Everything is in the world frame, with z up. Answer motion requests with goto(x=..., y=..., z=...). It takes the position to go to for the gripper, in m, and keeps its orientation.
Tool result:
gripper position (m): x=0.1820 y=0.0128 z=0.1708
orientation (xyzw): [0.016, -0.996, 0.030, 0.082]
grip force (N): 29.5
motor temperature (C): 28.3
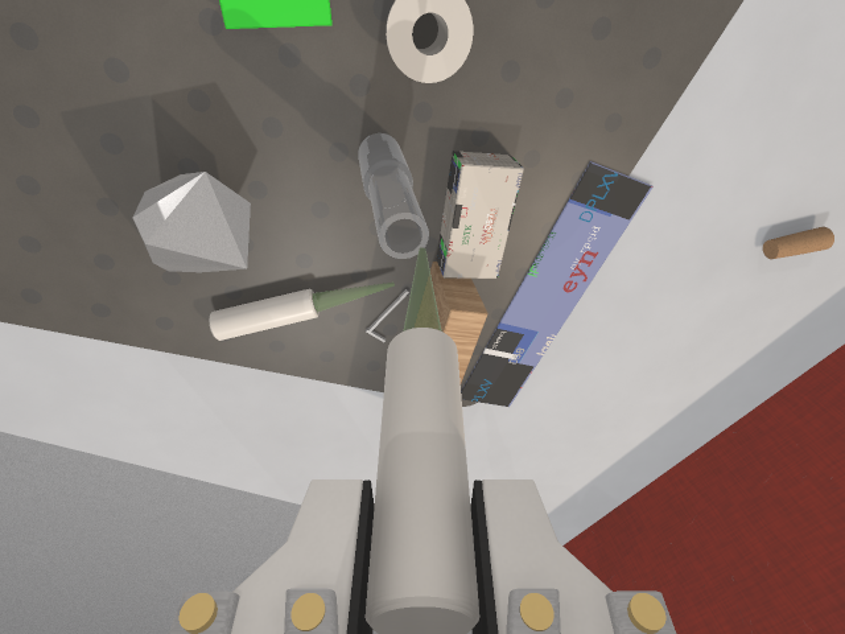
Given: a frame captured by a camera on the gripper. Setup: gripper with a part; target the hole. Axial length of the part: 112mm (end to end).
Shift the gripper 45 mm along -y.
goto(x=0.1820, y=-0.0322, z=0.1708)

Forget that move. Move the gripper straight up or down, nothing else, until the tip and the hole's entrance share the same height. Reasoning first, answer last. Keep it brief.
Now at x=0.1820 y=0.0128 z=0.1708
Move by x=0.0000 y=0.0000 z=-0.0144
x: 0.1820 + 0.0000 = 0.1820
y: 0.0128 + 0.0000 = 0.0128
z: 0.1708 - 0.0144 = 0.1564
Answer: goto(x=0.1820, y=0.0128, z=0.1564)

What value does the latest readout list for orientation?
[0.016, -0.996, 0.030, 0.082]
